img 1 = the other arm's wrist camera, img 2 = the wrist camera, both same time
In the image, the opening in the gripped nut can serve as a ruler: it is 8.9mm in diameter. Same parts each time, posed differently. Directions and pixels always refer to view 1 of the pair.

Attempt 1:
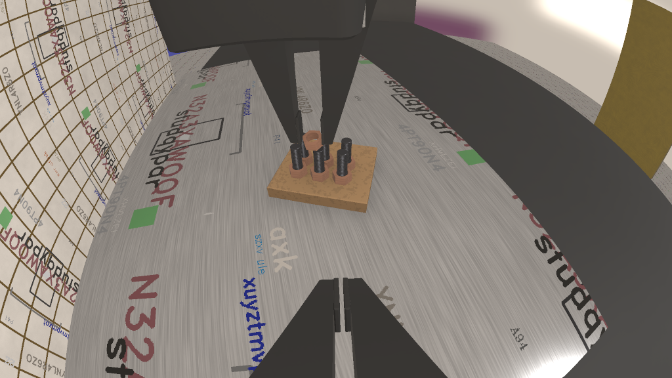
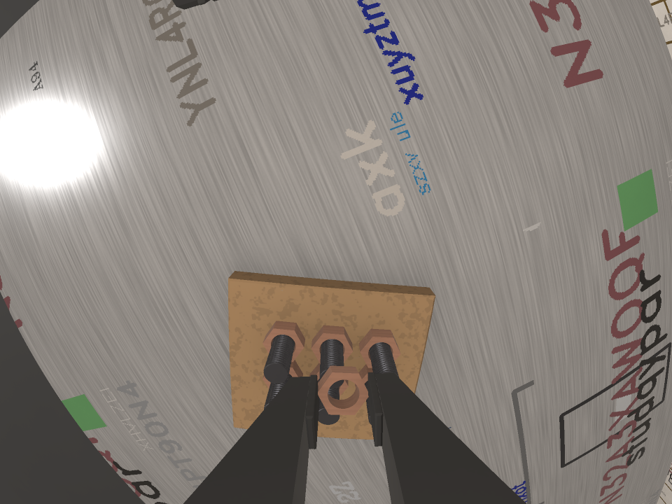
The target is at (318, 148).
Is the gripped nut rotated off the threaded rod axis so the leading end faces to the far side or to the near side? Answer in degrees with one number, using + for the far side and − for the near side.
+13
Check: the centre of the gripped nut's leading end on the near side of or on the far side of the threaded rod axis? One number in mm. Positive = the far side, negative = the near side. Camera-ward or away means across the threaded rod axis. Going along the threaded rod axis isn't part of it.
0

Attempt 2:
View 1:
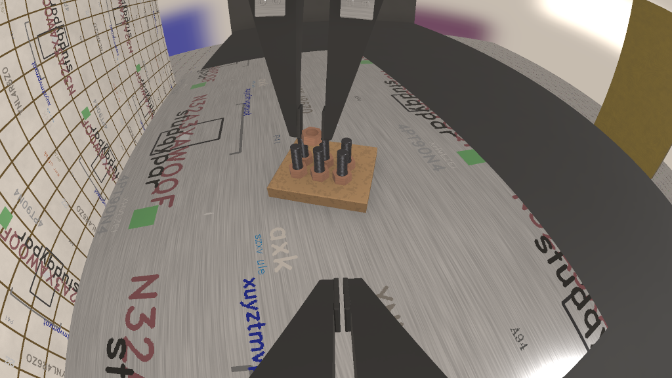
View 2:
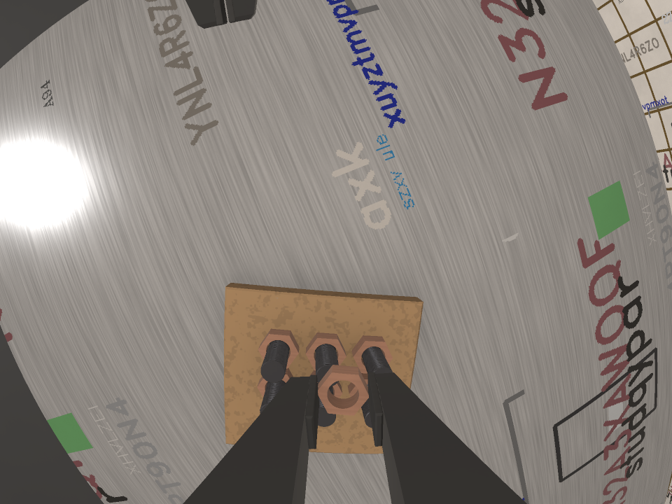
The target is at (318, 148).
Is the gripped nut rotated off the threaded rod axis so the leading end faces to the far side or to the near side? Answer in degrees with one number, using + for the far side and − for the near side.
+4
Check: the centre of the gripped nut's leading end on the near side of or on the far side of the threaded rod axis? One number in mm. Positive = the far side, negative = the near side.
+1

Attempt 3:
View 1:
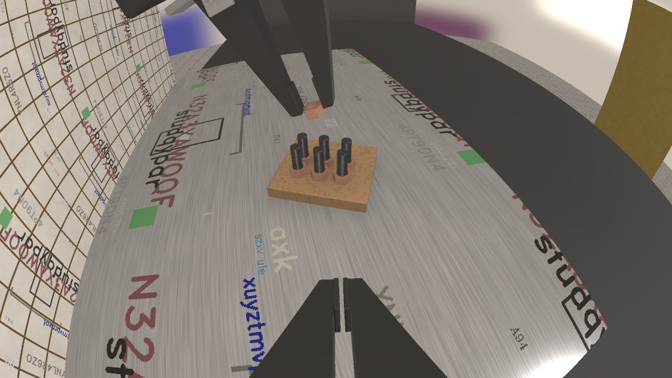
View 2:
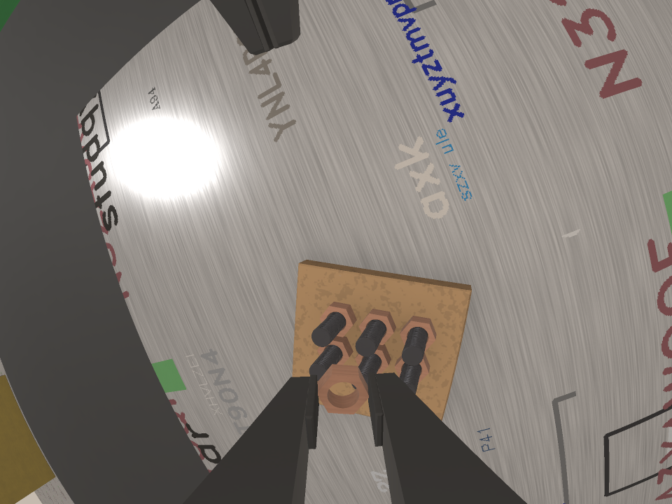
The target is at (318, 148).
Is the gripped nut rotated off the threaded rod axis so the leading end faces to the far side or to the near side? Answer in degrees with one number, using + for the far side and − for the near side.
-5
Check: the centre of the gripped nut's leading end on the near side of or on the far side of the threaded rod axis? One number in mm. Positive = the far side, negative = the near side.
0

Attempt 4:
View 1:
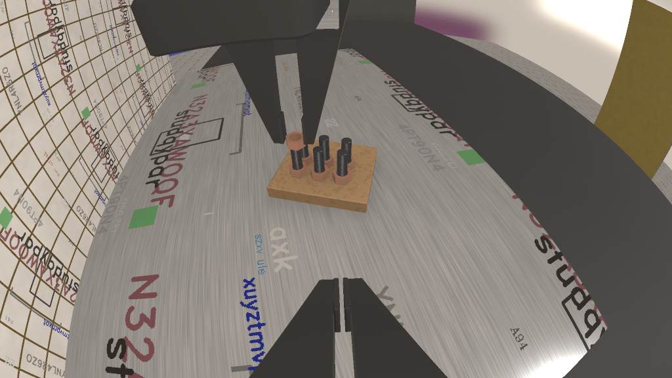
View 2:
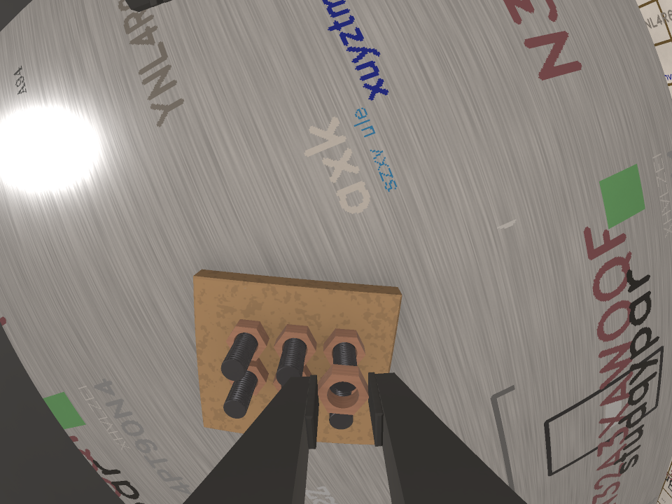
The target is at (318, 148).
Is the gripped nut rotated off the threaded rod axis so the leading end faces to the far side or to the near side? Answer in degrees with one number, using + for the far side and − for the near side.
+5
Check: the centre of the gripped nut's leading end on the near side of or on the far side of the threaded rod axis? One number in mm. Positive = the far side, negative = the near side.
+5

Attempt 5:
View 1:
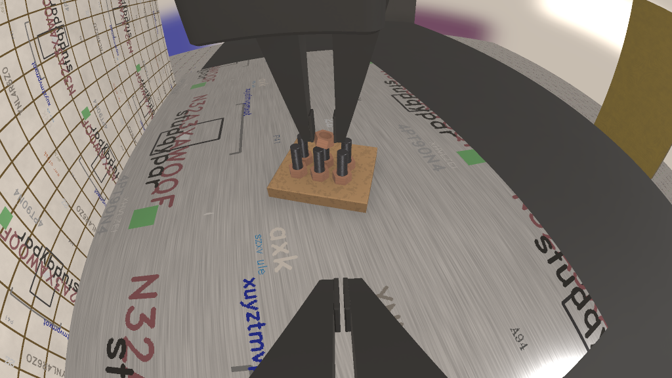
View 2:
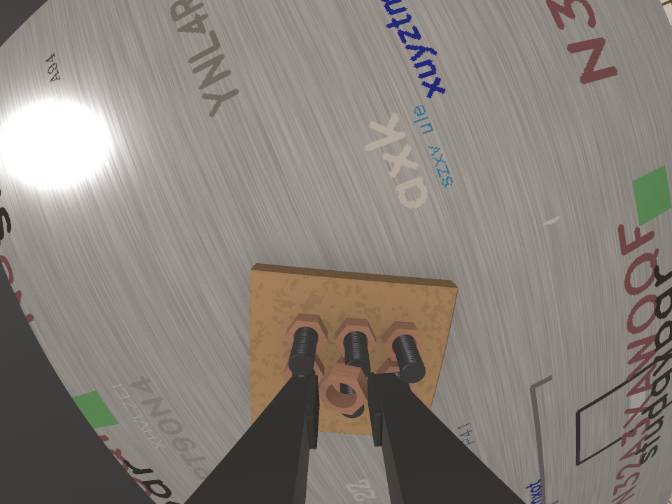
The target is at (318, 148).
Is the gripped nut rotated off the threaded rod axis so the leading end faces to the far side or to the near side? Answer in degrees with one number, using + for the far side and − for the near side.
+1
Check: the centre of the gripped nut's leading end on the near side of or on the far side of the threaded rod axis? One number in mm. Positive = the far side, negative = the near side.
+1

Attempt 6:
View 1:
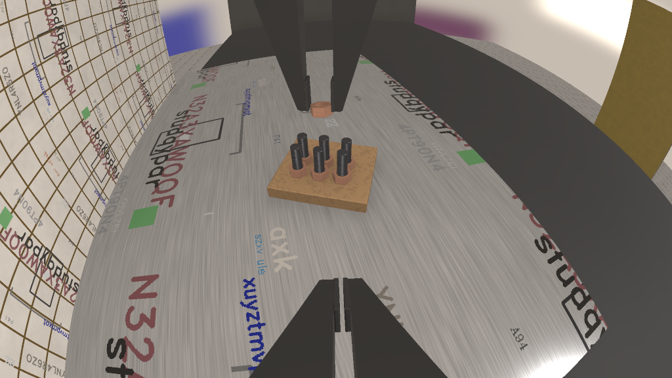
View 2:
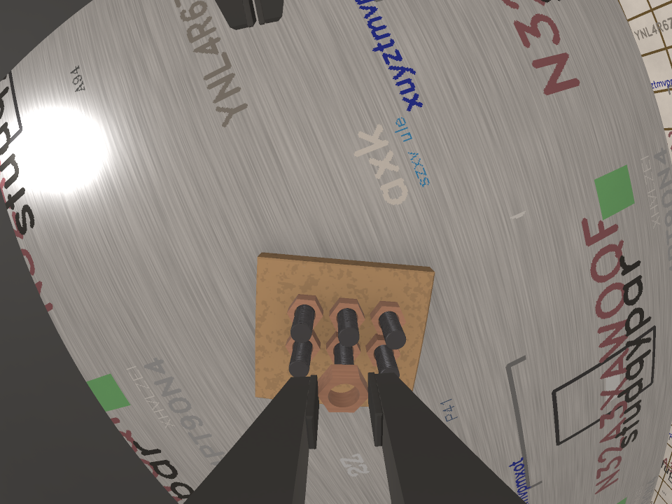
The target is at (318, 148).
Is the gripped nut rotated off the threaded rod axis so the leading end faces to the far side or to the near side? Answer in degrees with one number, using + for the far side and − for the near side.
-7
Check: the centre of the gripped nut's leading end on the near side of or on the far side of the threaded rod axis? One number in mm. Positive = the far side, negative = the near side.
+1
